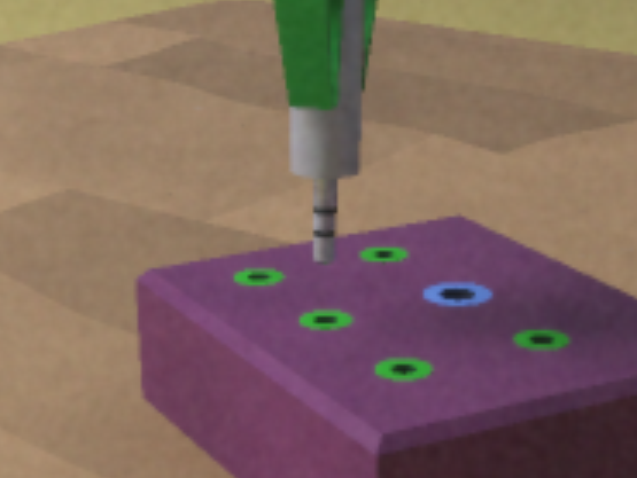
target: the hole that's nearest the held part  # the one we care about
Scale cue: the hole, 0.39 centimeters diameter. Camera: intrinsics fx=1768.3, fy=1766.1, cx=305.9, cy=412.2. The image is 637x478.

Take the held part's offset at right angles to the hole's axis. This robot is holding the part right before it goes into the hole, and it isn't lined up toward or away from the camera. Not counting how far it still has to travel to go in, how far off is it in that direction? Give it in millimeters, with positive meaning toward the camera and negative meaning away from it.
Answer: +3.6 mm
